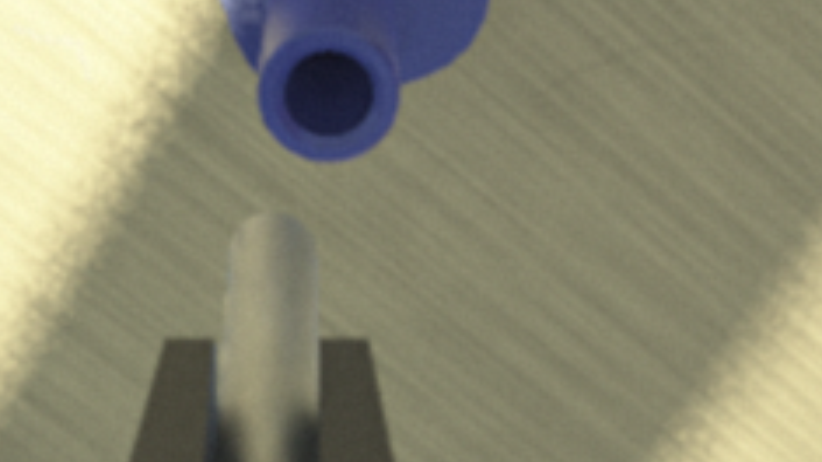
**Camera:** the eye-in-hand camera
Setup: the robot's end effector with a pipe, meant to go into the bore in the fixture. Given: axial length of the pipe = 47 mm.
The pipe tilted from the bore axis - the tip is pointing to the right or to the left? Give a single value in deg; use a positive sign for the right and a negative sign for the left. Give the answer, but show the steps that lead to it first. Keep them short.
Tip at (273, 252)
30 mm back along its center line: (267, 435)
If it were straight, that would be at (260, 417)
The difference has a component of 8.0 px to the right
At about 14.3 px/mm, that's 8.0 / 14.3 = 0.6 mm
Its tail end leans asin(0.6 / 30) = 1° that way, so its tip points to the left
Answer: -1
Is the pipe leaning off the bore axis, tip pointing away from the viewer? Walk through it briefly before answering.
If it were straight, the pipe would be seen about 23° from end-on
It's seen about 25° from end-on
Its tail end leans 25 - 23 = 2° away from the viewer, so its tip points toward the viewer
Answer: no
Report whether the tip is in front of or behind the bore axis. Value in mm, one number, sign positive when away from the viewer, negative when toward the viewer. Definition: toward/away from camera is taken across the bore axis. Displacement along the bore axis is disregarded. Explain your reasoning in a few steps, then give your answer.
Tip at (273, 252), bore at (328, 96)
Gap along the axis ≈ 25.6 mm
Pushed straight in, it lands at (281, 146)
Its miss has a component of 52.1 px away from the viewer
Scale that way ≈ 10.33 px/mm
Offset = 52.1 / 10.33 = 5.0 mm
Answer: +5.0
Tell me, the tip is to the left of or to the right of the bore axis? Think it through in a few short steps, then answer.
Tip at (273, 252), bore at (328, 96)
Gap along the axis ≈ 25.6 mm
Pushed straight in, it lands at (281, 146)
Its miss has a component of 44.2 px to the left
Scale that way ≈ 10.86 px/mm
Offset = 44.2 / 10.86 = 4.1 mm
Answer: left
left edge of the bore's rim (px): (282, 94)
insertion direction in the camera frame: [0.02, -0.44, 0.90]
